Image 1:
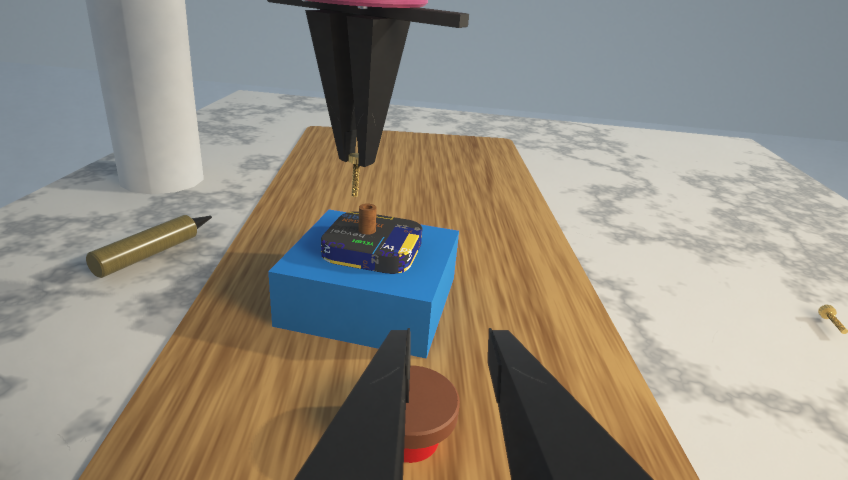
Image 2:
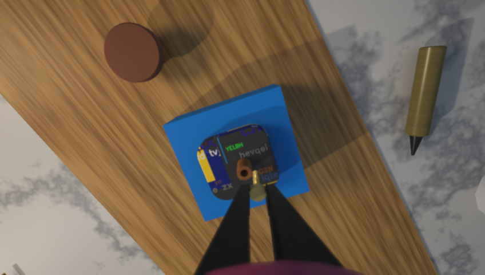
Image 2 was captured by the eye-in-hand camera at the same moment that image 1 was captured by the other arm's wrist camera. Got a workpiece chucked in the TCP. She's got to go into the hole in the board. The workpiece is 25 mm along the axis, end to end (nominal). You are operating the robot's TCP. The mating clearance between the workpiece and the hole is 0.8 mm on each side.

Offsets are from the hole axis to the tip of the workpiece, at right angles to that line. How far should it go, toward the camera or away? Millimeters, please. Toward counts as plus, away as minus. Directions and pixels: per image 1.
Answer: +2.0 mm
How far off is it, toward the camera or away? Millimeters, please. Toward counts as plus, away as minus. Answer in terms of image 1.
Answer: -2.0 mm
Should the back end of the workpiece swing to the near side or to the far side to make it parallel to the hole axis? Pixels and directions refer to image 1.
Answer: near side
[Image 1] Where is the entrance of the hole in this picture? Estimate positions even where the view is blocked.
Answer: (367, 207)
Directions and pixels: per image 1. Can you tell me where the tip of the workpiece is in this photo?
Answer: (354, 195)
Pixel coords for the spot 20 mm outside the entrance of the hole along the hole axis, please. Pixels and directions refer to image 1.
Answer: (368, 175)
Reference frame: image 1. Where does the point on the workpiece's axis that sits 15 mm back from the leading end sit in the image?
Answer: (356, 171)
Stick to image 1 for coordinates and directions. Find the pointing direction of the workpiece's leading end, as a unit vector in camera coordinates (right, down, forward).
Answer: [-0.10, 0.91, 0.39]
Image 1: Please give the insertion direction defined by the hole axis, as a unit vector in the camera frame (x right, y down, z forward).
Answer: [-0.07, 0.89, 0.45]
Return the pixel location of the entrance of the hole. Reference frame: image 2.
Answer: (244, 173)
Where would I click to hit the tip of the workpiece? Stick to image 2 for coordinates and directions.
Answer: (255, 173)
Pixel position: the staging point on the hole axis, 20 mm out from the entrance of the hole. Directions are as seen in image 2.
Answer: (244, 187)
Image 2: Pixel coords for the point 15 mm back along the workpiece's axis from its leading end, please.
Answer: (256, 185)
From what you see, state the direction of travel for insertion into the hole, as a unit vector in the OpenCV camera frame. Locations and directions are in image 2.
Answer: [0.00, -0.29, 0.96]
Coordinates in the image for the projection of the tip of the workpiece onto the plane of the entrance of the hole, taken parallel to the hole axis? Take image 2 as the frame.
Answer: (255, 169)
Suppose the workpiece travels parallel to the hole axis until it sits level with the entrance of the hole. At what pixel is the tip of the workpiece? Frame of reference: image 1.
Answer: (354, 205)
